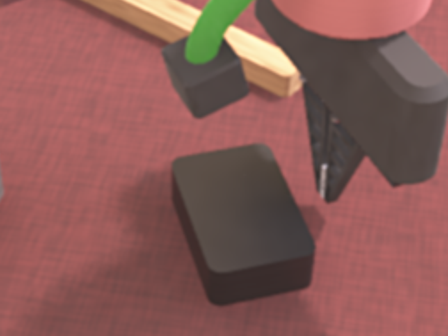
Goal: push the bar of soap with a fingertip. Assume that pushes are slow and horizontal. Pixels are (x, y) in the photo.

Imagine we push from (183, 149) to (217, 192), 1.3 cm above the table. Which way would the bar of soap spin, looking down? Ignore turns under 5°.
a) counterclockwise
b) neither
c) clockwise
b
